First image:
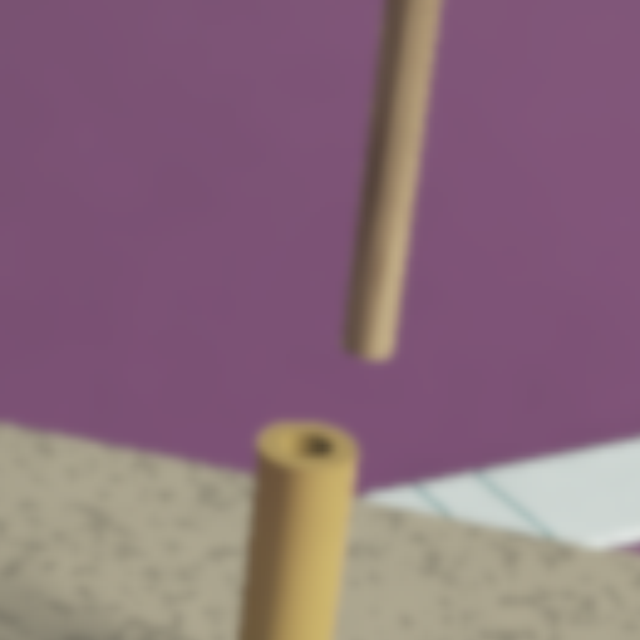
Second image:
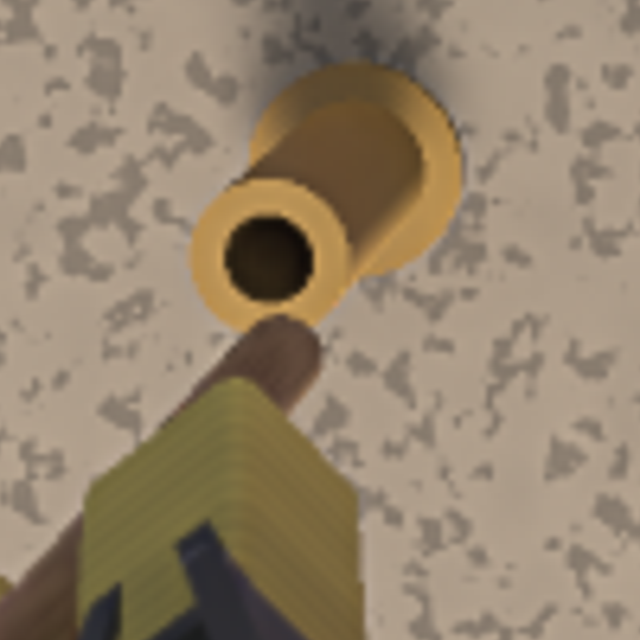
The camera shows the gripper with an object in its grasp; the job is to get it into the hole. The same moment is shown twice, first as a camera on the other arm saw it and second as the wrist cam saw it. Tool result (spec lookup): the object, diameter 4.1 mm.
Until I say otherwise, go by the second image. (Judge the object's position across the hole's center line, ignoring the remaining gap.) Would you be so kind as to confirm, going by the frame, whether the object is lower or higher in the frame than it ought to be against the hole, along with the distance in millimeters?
Lower, 2.9 mm
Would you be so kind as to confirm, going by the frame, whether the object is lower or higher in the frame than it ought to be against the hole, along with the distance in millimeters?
Lower, 2.9 mm
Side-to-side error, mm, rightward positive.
2.3 mm
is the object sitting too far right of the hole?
yes
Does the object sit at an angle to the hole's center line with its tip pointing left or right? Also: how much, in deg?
0 degrees
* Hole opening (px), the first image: [307, 445]
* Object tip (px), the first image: [366, 347]
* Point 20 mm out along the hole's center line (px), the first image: [335, 209]
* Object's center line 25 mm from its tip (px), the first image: [407, 32]
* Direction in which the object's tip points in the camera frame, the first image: [-0.08, 0.79, 0.61]
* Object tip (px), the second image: [281, 356]
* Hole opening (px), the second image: [268, 259]
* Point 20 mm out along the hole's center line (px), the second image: [188, 342]
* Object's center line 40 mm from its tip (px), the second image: [91, 580]
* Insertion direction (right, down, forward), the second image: [0.24, -0.23, 0.94]
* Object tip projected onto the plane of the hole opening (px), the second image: [313, 318]
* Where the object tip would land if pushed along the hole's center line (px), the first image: [352, 449]
